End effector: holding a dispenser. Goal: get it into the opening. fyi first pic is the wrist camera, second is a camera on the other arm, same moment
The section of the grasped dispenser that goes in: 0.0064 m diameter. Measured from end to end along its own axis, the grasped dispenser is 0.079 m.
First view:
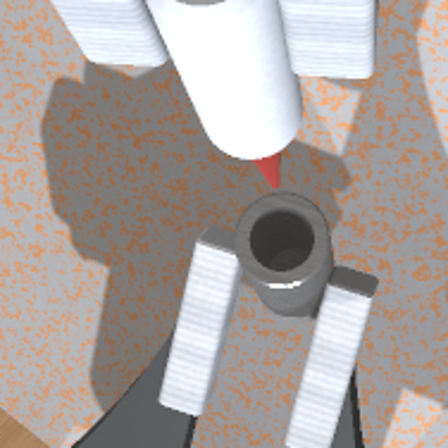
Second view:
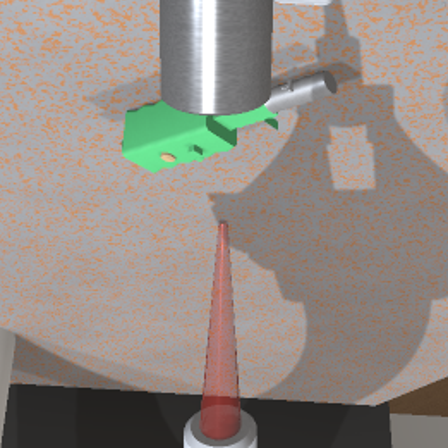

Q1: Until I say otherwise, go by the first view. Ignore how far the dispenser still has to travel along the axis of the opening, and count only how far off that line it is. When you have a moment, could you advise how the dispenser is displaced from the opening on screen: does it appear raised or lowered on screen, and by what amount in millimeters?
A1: Raised, 3.7 mm

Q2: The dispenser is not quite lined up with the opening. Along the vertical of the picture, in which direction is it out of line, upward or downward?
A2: Upward

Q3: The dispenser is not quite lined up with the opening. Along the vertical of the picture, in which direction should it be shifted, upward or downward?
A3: Downward
